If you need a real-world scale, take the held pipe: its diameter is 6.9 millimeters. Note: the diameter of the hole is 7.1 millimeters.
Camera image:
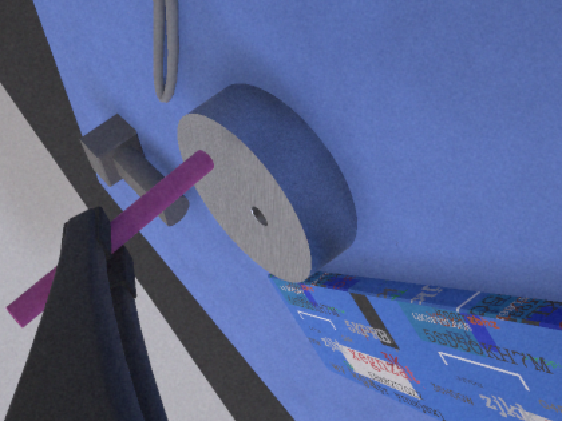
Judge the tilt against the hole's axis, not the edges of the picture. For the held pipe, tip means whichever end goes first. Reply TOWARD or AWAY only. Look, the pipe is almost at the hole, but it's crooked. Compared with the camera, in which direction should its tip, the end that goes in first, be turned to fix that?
TOWARD
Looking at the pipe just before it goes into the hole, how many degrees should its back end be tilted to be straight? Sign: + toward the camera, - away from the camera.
-8°
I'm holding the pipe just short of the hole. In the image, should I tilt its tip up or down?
Down
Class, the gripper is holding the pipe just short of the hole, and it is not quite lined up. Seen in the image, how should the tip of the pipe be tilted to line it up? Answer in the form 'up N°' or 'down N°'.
down 5°
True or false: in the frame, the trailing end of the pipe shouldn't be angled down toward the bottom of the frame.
True
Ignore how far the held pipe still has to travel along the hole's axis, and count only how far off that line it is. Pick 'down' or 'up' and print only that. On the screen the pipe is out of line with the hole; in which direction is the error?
up
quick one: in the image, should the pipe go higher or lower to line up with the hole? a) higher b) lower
b
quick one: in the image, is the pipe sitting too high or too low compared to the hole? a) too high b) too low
a
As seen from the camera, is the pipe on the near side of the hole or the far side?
near
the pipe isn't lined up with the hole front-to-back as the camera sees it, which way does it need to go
back, away from the camera
